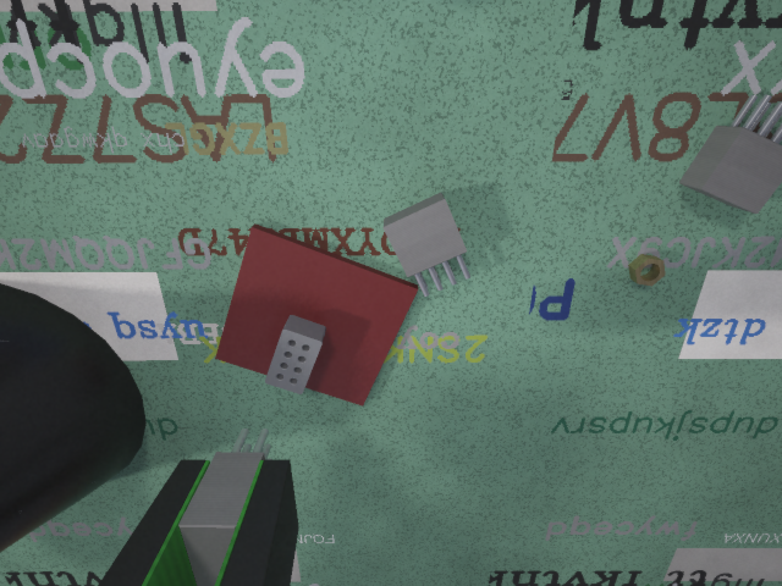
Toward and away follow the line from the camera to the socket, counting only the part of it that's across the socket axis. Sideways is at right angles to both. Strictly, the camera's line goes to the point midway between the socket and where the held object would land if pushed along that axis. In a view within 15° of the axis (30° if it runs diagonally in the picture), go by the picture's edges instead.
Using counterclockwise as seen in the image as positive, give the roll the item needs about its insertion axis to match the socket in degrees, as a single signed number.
-22

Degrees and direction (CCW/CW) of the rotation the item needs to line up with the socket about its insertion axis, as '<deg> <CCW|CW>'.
22 CW

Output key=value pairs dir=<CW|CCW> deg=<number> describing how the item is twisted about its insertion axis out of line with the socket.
dir=CCW deg=22
